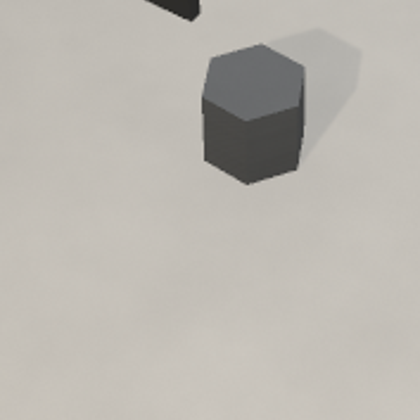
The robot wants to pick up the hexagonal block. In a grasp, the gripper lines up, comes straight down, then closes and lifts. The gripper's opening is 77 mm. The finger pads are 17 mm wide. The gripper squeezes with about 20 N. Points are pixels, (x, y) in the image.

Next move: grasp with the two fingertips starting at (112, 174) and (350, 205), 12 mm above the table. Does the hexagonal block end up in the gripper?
No.
